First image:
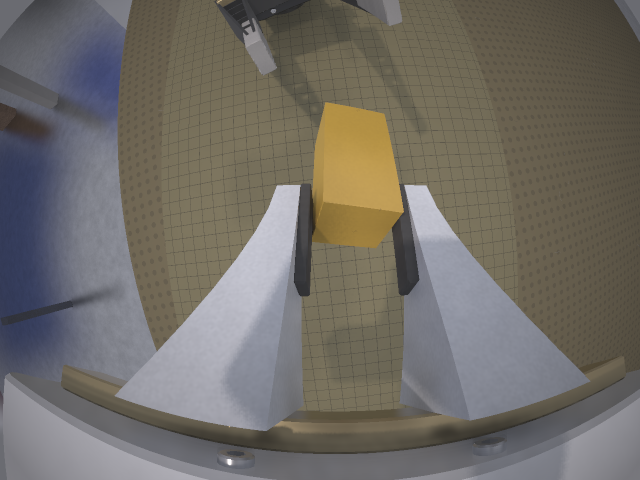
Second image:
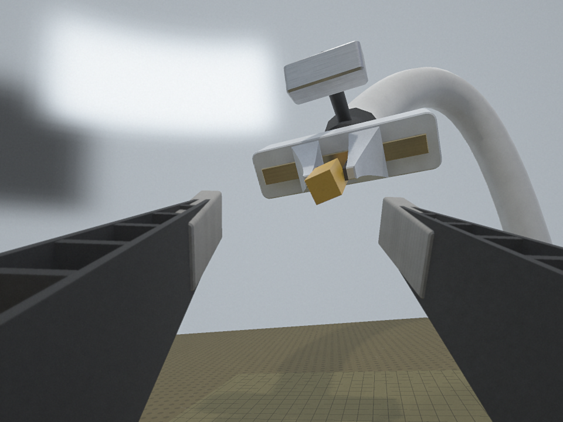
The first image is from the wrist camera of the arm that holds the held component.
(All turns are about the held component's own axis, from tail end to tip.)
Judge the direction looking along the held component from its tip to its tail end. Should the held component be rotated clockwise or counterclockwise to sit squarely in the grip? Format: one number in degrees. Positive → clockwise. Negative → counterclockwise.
+13
